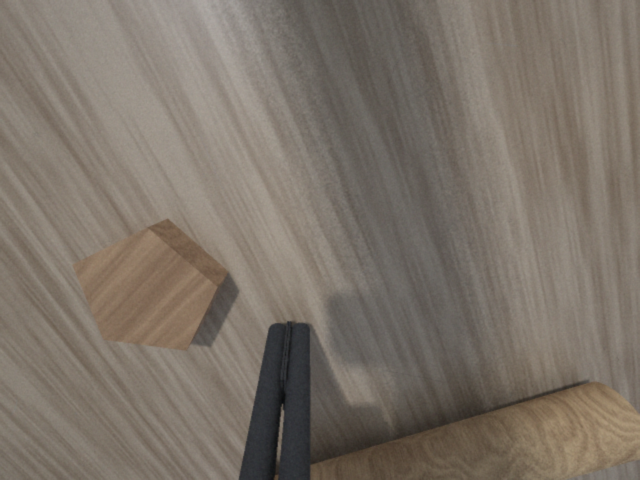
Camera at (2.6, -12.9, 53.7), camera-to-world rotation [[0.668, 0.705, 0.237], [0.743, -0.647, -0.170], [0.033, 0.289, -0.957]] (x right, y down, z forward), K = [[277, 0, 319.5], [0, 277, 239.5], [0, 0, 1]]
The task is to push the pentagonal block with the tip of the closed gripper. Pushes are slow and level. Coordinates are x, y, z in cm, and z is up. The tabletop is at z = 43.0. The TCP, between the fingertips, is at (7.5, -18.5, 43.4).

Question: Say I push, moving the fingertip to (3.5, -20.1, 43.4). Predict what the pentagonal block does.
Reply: It slides along with almost no turn.
